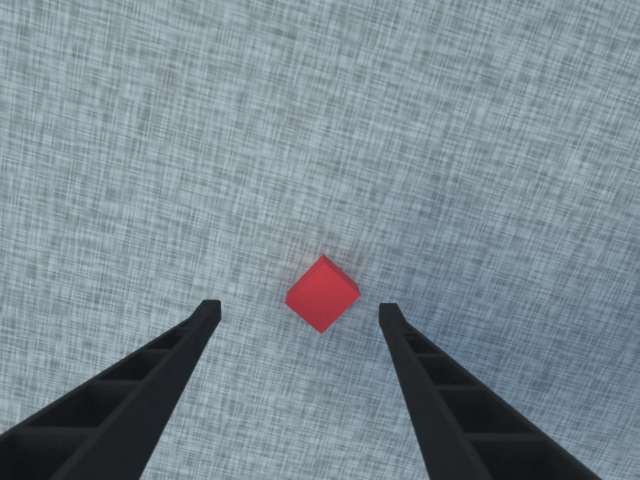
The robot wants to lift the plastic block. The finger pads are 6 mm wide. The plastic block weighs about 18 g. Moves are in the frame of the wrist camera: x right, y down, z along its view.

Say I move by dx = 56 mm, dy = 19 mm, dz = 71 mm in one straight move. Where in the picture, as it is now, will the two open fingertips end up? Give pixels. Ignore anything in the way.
(343, 317) and (450, 319)

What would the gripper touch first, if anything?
The plastic block
